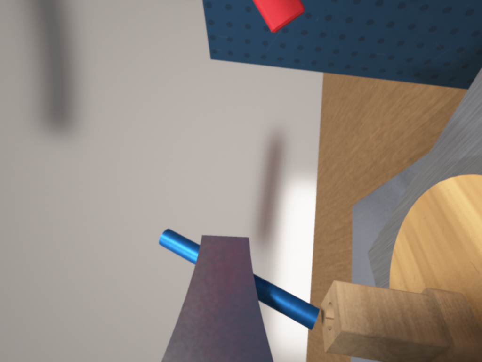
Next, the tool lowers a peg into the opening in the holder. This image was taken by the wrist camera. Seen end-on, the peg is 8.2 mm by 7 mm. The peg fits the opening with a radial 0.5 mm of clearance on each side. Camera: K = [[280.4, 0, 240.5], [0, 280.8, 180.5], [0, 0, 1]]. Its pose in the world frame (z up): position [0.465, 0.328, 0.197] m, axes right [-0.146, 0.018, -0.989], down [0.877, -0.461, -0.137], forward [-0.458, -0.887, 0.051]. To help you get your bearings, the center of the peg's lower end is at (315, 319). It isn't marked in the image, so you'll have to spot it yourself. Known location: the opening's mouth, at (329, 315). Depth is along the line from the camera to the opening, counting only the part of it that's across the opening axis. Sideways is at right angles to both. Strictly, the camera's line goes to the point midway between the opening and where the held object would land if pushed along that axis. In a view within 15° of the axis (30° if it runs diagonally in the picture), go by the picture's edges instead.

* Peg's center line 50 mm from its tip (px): (188, 250)
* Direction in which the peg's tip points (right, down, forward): [0.87, 0.36, -0.33]
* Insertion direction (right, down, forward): [0.99, 0.14, -0.05]
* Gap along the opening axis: 3 mm
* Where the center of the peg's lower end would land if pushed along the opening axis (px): (325, 321)

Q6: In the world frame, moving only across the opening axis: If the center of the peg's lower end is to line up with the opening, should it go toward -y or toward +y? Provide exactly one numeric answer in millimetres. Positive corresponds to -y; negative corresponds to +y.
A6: -4

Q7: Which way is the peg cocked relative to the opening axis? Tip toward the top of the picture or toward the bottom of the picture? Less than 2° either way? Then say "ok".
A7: Down

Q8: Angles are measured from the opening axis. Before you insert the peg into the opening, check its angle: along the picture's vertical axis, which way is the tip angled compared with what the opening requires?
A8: Down

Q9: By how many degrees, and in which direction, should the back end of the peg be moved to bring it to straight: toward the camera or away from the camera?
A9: 9.7°, toward the camera

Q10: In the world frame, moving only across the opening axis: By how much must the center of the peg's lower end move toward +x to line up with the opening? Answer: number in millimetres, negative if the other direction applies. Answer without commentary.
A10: -1

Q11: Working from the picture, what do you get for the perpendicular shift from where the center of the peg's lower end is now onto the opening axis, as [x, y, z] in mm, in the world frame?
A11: [-1.4, 4.2, 0.0]

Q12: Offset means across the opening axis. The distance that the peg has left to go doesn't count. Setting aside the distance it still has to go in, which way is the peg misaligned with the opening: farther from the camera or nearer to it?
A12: Farther

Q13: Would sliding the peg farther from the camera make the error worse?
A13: Yes

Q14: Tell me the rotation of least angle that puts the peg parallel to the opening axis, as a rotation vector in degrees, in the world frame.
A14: [-8, 20, 0]

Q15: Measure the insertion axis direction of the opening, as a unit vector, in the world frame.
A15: [0.00, 0.00, -1.00]
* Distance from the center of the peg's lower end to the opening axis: 4 mm
